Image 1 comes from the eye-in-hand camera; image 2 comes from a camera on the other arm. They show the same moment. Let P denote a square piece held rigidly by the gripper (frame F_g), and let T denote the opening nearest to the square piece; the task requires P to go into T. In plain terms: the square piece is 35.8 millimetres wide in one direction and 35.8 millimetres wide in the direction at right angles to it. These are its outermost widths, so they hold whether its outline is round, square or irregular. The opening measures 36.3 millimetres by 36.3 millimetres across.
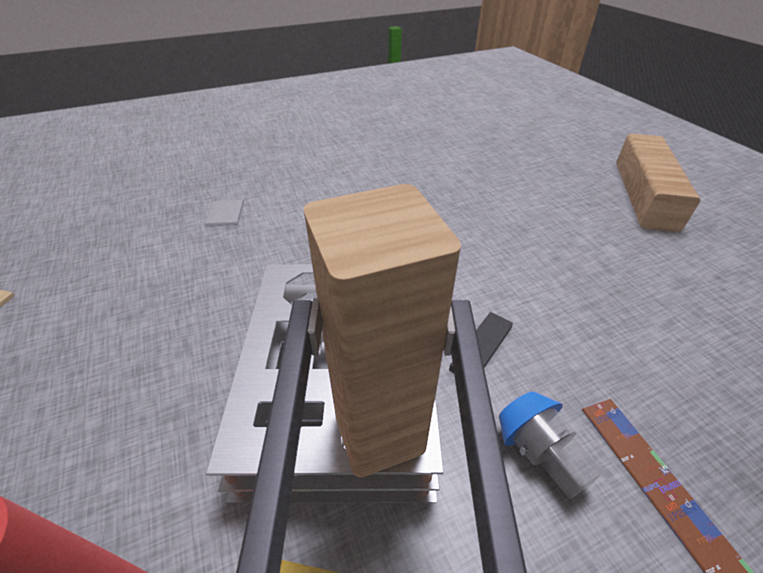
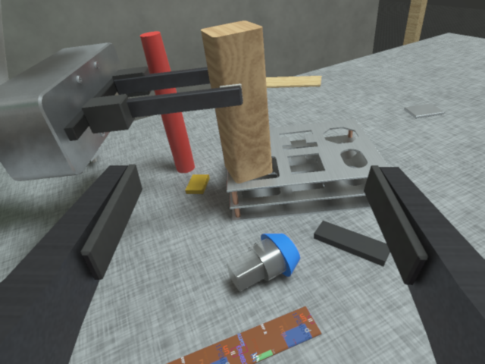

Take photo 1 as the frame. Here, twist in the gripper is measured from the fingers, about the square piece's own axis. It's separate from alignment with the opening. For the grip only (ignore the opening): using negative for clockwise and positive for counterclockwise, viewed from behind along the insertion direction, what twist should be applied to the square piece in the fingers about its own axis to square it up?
-20°
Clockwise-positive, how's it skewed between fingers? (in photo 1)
-20°
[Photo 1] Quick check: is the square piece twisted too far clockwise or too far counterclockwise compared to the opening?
counterclockwise
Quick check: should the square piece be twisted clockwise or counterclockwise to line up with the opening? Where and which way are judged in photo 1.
clockwise
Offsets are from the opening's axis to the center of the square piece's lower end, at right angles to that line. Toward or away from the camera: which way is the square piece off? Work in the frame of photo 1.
Toward the camera
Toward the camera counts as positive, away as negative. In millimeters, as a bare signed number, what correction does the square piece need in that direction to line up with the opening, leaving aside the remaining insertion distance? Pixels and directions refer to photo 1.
-9.7
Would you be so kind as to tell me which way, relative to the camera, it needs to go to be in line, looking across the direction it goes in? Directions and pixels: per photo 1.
Away from the camera
